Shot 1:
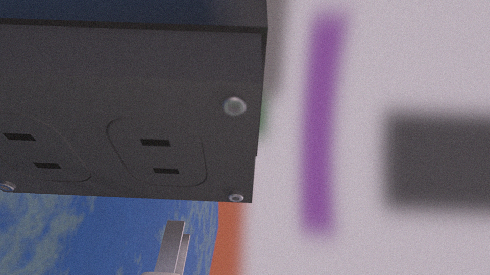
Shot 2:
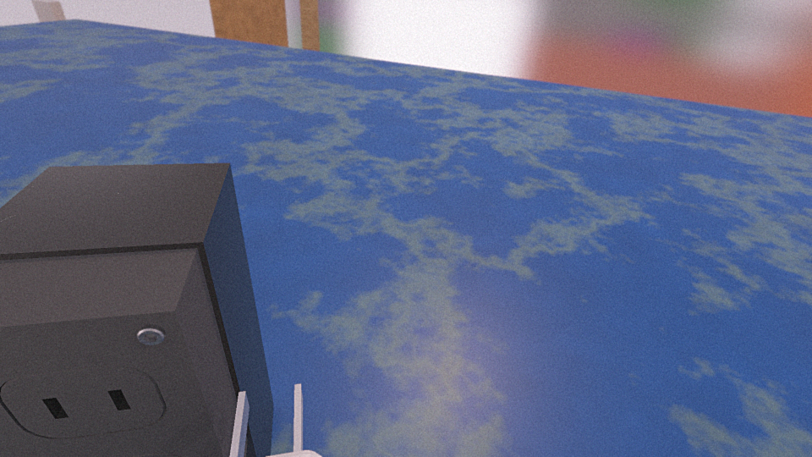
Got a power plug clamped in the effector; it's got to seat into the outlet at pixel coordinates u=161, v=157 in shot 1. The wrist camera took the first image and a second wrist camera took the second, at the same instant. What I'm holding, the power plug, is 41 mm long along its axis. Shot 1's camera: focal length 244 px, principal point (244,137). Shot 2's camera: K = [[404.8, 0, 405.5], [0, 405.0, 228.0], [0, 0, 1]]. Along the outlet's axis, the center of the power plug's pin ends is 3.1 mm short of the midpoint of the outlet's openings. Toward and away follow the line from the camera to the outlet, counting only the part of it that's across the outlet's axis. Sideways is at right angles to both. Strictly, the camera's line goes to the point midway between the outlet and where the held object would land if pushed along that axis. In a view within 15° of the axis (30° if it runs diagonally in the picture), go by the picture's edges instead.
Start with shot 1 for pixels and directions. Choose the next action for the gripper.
Move the power plug 11 mm left and 38 mm closer to the camera. Then slide it straight in.

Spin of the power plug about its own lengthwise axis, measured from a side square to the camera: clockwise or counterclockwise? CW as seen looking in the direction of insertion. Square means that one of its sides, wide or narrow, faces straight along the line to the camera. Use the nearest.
counterclockwise

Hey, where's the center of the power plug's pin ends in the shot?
(179,227)

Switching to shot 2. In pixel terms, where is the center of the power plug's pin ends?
(271,394)

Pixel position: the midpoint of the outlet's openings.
(88,404)

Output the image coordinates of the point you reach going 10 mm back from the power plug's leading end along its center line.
(269,433)

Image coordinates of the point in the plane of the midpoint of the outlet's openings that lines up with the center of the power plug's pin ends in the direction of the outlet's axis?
(272,383)

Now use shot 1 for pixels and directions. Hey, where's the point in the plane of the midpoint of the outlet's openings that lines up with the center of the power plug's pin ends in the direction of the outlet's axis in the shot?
(181,219)
